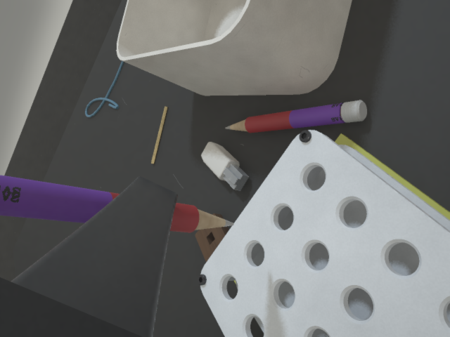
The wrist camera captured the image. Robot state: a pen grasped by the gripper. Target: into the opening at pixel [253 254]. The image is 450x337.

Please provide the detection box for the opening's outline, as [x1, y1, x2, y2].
[245, 242, 263, 266]
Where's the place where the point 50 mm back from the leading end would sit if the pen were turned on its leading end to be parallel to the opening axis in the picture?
(133, 211)
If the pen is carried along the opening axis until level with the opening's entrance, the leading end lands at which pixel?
(265, 228)
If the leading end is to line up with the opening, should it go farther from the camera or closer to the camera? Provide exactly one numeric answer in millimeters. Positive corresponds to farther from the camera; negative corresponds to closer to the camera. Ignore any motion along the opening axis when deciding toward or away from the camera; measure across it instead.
6.6
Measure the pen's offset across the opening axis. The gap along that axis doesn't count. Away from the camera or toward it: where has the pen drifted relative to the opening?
Toward it
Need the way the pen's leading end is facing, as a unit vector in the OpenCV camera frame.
[0.73, 0.20, 0.66]
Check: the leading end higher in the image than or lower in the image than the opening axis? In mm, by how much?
higher, 13.0 mm
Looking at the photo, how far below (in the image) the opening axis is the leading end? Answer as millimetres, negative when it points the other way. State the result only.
-13.0
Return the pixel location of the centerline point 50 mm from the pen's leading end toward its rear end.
(133, 211)
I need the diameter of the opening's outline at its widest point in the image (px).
24 px
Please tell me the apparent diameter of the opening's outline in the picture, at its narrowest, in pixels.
18 px
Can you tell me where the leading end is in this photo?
(232, 224)
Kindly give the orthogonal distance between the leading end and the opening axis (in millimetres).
14.5 mm
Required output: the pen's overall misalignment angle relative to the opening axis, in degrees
0 deg
